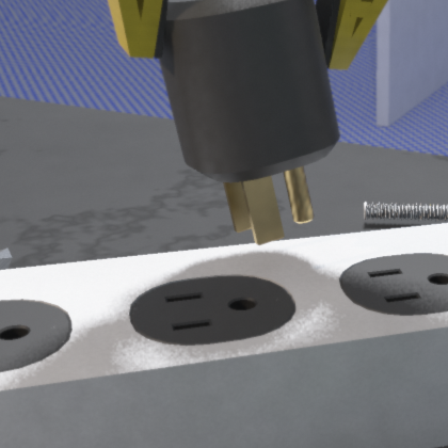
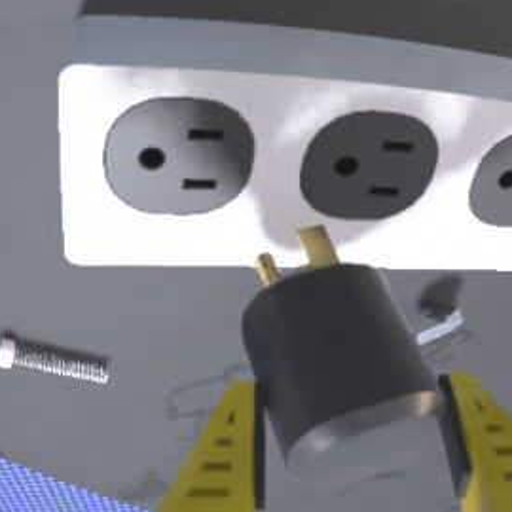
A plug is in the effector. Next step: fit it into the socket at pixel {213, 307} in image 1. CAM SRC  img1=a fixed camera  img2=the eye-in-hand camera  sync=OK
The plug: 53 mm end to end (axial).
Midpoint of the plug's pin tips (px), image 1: (280, 228)
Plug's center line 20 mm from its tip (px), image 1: (261, 142)
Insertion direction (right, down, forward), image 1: [-0.04, 0.92, 0.40]
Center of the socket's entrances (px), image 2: (370, 168)
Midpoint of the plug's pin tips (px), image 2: (287, 251)
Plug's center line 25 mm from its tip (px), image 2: (323, 338)
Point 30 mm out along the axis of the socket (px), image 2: (410, 253)
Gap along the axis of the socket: 8.2 mm
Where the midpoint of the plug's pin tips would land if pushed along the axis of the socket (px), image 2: (281, 229)
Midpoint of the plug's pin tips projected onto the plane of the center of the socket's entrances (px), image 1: (281, 261)
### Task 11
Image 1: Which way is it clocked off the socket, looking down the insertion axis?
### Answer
Counterclockwise
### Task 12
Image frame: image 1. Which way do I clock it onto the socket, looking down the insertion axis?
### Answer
Clockwise
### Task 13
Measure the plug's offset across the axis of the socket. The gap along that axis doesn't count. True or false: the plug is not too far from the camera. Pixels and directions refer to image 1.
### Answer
False
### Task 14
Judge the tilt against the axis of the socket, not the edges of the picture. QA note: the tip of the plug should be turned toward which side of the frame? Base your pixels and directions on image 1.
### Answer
Left
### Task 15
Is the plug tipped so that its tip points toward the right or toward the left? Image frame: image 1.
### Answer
Its tip points toward the right.
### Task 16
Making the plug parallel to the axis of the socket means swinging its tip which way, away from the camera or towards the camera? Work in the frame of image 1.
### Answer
Away
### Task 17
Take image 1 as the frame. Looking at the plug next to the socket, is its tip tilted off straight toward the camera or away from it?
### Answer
Its tip is tilted off toward the camera.
